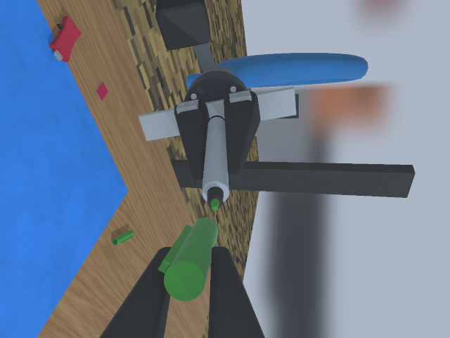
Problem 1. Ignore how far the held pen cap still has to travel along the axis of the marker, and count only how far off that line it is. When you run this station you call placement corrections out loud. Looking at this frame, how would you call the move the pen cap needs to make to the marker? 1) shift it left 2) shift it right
2

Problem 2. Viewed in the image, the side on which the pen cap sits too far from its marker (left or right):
Left

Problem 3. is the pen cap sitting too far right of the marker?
no

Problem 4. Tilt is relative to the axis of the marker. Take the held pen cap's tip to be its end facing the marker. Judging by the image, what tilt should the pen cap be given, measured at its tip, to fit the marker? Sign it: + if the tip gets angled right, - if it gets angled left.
-5.1°

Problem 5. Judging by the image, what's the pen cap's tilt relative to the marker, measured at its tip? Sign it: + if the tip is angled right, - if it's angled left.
5.1°

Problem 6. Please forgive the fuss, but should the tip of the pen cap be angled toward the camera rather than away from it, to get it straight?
Yes
